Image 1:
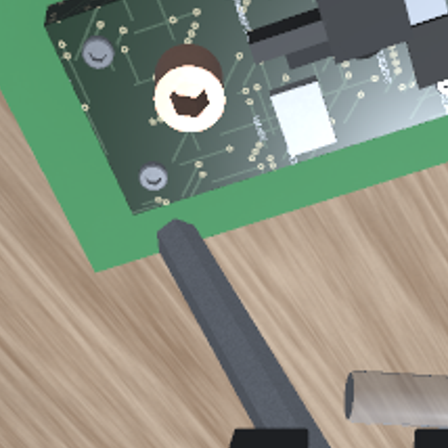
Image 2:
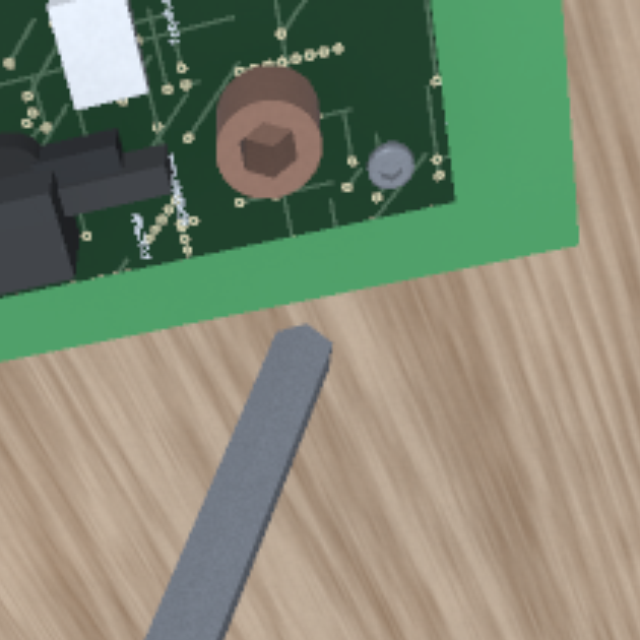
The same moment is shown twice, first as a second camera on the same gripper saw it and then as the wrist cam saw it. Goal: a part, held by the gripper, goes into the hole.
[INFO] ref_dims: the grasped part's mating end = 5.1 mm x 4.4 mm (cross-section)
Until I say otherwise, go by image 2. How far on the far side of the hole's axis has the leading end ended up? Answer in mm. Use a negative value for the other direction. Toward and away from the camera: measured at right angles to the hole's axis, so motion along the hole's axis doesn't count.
0

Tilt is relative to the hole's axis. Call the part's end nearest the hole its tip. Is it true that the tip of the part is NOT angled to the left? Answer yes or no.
yes

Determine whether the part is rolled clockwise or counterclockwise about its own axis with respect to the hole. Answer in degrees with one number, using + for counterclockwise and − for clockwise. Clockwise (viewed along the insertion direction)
-17

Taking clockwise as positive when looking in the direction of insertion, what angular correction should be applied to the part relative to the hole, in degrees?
-17°

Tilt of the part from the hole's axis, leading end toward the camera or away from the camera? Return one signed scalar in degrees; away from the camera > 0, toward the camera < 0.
-2

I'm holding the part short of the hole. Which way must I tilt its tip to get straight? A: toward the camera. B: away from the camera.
B

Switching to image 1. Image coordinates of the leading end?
(175, 237)

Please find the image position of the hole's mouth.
(189, 99)

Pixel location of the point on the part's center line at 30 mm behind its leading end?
(254, 373)

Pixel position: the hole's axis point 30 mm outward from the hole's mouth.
(193, 214)

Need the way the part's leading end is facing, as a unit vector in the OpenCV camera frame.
[-0.34, -0.58, 0.74]

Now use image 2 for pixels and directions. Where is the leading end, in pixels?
(303, 348)

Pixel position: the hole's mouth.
(268, 150)

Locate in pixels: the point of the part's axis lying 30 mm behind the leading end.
(196, 610)

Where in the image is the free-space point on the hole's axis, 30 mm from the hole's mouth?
(273, 331)

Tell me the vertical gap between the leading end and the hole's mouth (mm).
33 mm

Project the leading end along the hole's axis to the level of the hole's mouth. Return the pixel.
(293, 143)

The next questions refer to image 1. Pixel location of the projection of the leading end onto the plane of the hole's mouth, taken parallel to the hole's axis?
(173, 105)

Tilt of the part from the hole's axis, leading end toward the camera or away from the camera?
away
